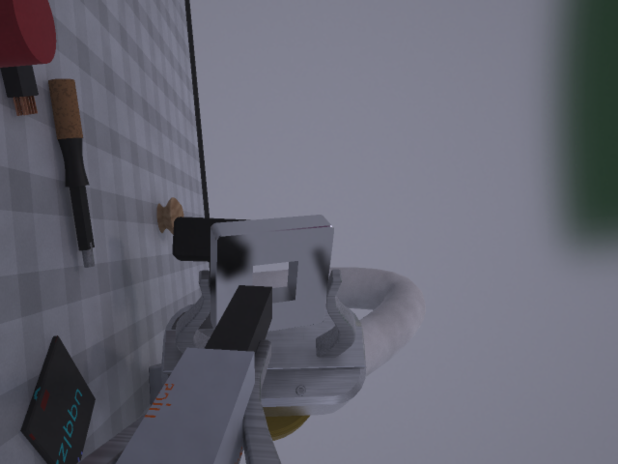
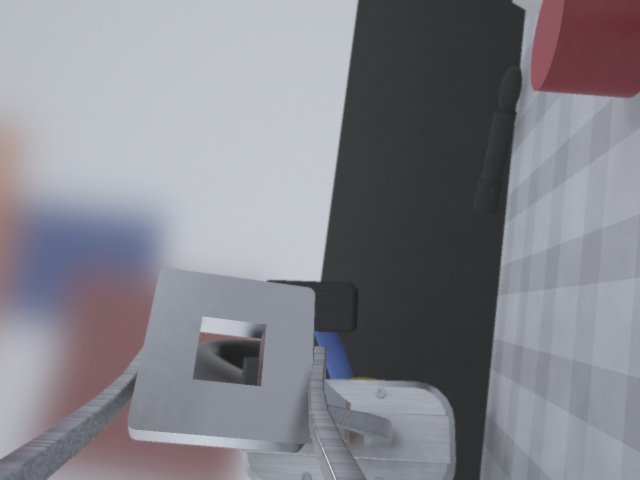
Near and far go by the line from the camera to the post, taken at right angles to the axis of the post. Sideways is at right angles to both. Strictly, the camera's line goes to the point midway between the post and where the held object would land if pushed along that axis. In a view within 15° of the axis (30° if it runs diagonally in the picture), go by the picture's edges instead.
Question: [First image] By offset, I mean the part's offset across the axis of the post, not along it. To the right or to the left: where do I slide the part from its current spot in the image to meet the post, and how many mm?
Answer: To the left, 3.4 mm
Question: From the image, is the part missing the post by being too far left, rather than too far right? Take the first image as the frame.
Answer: No
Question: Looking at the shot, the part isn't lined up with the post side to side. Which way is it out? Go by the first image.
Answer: Right
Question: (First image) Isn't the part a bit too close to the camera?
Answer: Yes
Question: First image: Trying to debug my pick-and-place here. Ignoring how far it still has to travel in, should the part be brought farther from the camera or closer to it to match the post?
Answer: Farther
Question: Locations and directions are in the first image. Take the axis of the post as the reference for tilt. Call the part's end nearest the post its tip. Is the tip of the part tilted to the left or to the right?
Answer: The tip is tilted to the right.
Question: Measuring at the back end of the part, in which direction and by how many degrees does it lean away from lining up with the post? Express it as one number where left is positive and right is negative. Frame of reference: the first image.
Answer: +27°
